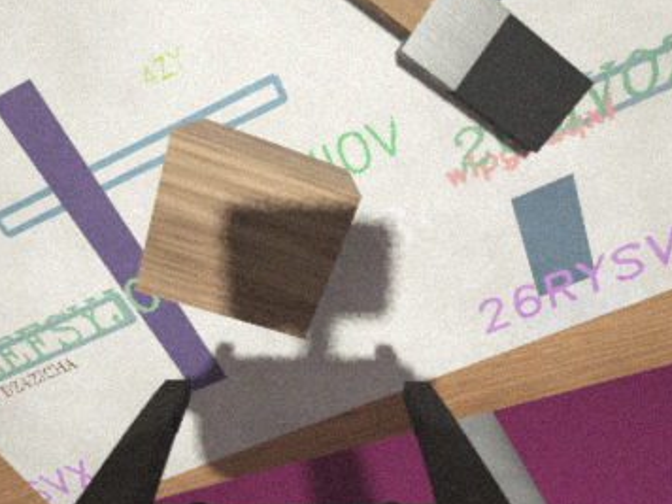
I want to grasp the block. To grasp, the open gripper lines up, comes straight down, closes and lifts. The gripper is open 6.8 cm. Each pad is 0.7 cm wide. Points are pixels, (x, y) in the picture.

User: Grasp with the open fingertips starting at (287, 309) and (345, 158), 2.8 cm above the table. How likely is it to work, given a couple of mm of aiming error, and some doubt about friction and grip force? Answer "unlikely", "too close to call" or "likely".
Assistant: too close to call
